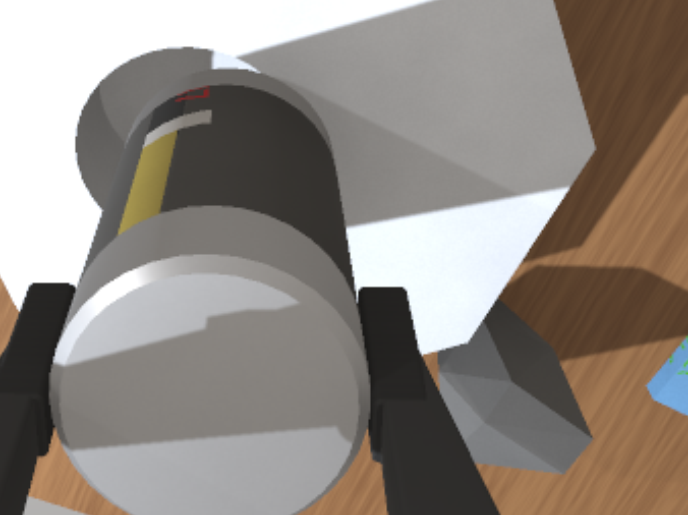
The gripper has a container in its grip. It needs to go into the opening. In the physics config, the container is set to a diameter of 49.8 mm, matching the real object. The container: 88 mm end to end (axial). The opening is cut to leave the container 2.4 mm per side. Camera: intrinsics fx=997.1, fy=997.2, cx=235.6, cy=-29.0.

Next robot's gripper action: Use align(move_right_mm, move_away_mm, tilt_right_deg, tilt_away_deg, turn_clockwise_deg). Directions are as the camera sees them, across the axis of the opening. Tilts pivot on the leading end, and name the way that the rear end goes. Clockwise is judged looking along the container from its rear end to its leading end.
align(-10.2, -0.3, 0, 5, 0)

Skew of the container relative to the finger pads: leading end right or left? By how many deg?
0°
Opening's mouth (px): [187, 151]
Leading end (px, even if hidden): [229, 164]
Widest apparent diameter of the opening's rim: 226 px
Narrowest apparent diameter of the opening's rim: 199 px
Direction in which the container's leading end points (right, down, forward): [0.03, -0.24, 0.97]
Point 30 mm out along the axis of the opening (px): [177, 221]
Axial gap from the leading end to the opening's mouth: 3.4 mm
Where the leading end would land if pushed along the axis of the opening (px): [229, 157]
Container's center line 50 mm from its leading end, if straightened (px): [219, 297]
